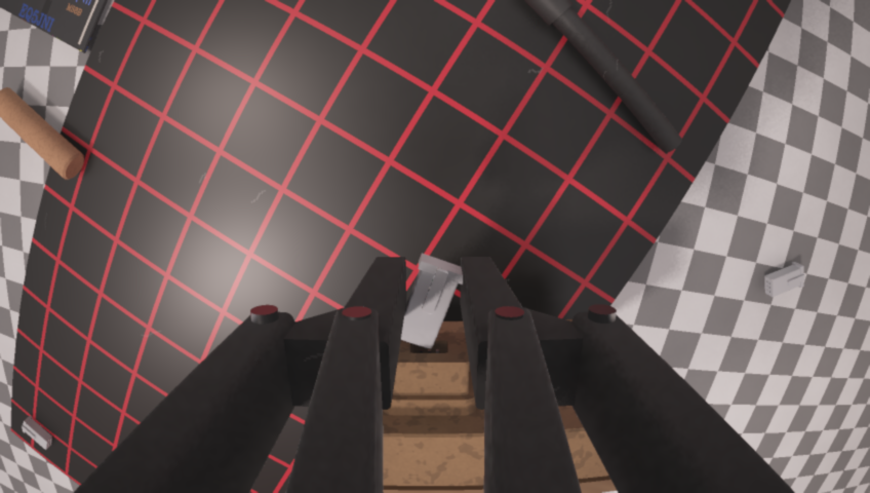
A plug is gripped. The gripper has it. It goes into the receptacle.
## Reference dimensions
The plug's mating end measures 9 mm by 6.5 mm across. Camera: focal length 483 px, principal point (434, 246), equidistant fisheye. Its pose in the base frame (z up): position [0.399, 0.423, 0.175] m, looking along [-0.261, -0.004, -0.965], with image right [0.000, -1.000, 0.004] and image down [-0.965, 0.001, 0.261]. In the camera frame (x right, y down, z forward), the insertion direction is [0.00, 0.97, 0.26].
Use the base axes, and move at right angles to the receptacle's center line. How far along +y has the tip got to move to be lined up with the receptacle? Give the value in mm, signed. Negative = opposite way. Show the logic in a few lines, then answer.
Move right ≈ 3.6 mm, along [0.00, -1.00, -0.03]
Move to the far side ≈ -0.5 mm, along [0.00, 0.03, -1.00]
y: 3.6 × -1.0 + -0.5 × 0.03 = -3.6 mm
So: -3.6

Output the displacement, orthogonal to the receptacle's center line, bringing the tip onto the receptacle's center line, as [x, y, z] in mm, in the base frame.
[0.0, -3.6, 0.4]

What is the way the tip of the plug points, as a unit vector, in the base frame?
[-0.94, 0.35, 0.02]

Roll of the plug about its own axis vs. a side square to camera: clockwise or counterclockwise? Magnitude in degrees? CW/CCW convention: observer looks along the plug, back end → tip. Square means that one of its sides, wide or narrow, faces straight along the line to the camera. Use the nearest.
7° counterclockwise

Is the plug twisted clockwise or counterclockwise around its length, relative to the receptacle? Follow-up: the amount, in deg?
0°

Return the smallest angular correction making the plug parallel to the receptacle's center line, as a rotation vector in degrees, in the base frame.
[0, -1, 20]

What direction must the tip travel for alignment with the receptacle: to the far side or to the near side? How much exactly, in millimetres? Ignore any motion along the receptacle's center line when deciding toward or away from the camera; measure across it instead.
0.5 mm to the near side

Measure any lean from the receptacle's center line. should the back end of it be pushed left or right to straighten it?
left

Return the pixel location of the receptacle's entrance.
(429, 346)

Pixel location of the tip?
(414, 338)

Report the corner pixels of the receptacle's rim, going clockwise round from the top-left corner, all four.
(410, 340), (447, 340), (448, 353), (409, 353)

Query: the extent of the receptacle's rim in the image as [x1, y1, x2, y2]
[409, 340, 448, 353]

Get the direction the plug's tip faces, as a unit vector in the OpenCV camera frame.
[-0.35, 0.91, 0.22]

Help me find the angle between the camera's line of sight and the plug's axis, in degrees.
66

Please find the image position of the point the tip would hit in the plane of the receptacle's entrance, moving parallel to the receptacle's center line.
(414, 345)
